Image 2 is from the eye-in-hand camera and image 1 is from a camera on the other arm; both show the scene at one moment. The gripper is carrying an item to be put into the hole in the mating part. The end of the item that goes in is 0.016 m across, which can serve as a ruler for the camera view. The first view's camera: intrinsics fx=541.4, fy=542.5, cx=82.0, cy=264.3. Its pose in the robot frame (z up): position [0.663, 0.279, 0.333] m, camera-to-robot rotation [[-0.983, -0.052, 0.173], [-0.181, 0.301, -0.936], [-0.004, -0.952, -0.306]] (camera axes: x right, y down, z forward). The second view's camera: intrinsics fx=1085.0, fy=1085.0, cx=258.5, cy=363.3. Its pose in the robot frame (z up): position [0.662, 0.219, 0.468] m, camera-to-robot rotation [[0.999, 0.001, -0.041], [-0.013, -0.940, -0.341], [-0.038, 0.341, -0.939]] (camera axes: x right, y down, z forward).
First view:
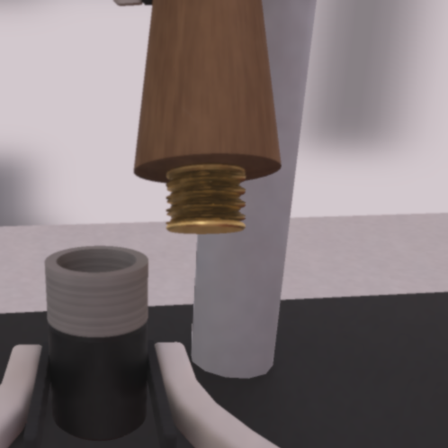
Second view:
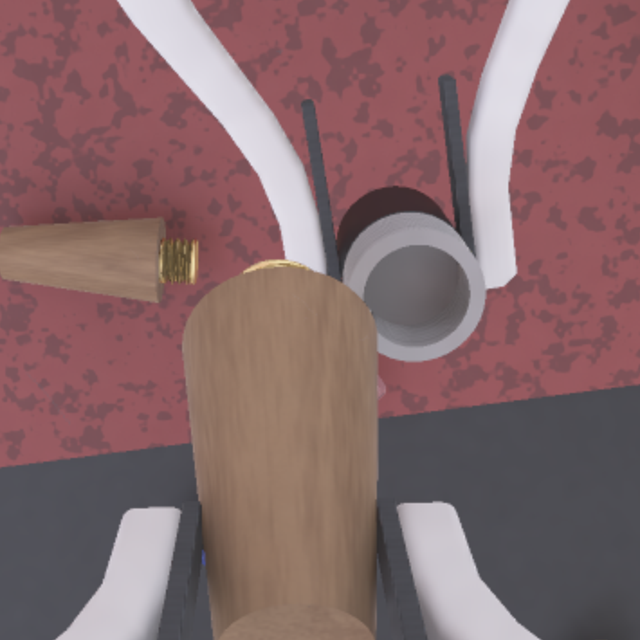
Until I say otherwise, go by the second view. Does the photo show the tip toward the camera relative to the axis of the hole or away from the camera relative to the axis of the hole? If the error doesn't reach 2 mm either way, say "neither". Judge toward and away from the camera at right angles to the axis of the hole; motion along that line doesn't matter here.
Toward

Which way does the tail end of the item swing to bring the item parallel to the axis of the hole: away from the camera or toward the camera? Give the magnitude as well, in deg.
Toward, 20°
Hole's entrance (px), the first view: (96, 259)
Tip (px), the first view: (205, 230)
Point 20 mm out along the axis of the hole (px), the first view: (94, 165)
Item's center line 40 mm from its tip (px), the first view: (205, 32)
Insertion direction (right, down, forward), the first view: [0.03, 0.95, 0.30]
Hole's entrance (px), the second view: (416, 296)
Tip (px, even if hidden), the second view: (277, 298)
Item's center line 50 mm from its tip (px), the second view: (290, 549)
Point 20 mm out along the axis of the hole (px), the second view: (433, 336)
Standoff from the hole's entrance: 7.4 mm
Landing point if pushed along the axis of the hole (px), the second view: (277, 285)
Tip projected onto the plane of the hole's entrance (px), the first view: (203, 265)

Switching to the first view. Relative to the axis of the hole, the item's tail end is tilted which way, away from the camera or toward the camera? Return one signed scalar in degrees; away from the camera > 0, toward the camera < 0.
20

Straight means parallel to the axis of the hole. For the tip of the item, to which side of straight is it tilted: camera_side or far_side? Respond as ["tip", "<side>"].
["tip", "camera_side"]

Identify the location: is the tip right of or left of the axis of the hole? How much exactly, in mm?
Right, 22.2 mm
